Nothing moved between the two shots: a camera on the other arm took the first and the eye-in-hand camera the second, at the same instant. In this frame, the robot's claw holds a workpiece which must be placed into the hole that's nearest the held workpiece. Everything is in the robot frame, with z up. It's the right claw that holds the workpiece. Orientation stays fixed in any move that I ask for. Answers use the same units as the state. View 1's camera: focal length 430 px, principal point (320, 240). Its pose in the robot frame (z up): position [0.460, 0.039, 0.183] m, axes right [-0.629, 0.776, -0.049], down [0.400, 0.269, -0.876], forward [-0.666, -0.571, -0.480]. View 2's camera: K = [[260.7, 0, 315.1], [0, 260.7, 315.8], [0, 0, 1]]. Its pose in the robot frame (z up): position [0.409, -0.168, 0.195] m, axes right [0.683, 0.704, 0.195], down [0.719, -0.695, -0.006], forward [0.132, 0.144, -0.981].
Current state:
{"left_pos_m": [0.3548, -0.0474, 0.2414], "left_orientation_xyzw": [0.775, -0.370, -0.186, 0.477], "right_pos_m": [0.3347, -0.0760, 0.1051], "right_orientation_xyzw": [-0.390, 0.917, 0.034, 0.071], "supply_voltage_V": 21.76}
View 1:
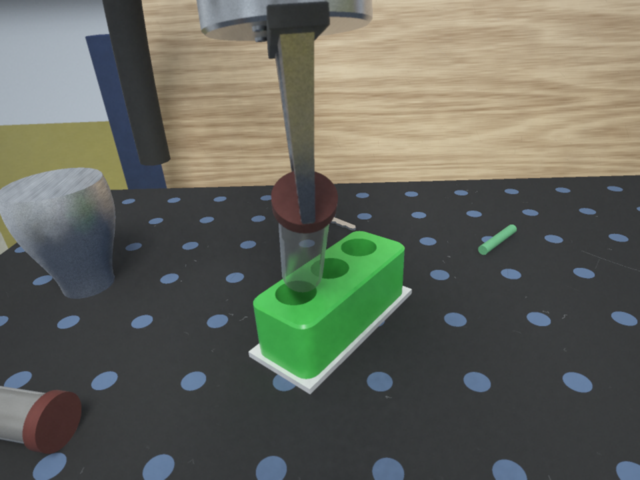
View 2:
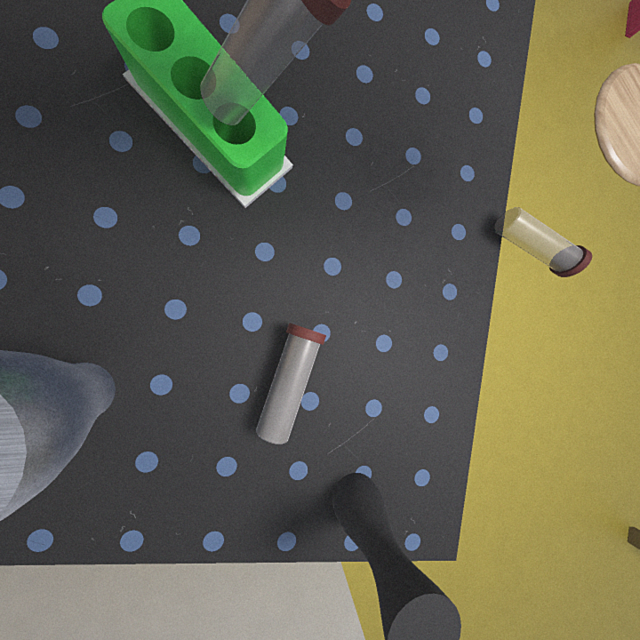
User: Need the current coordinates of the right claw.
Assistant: [0.3347, -0.0760, 0.1051]
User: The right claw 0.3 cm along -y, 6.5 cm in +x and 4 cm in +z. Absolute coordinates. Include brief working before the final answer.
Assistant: Now at [0.3347, -0.0760, 0.1051]
Move by [0.0650, -0.0030, 0.0400]
x: 0.3347 + 0.0650 = 0.3997
y: -0.0760 - 0.0030 = -0.0790
z: 0.1051 + 0.0400 = 0.1451
Answer: [0.3997, -0.0790, 0.1451]
